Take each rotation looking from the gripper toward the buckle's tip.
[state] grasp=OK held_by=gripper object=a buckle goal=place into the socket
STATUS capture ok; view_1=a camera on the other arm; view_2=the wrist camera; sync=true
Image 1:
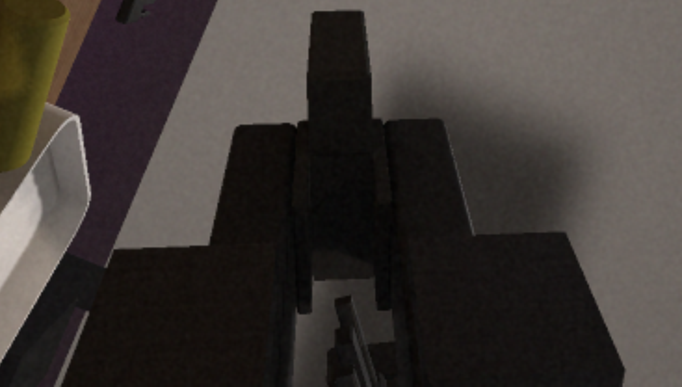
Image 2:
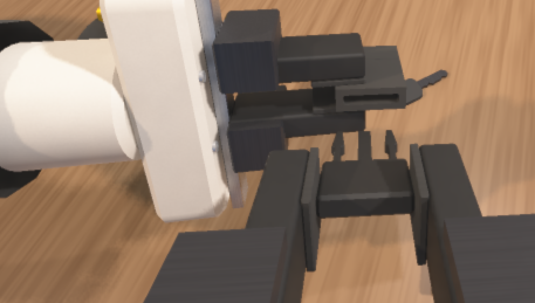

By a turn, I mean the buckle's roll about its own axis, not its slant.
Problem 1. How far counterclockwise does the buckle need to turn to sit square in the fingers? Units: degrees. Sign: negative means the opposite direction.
0.0
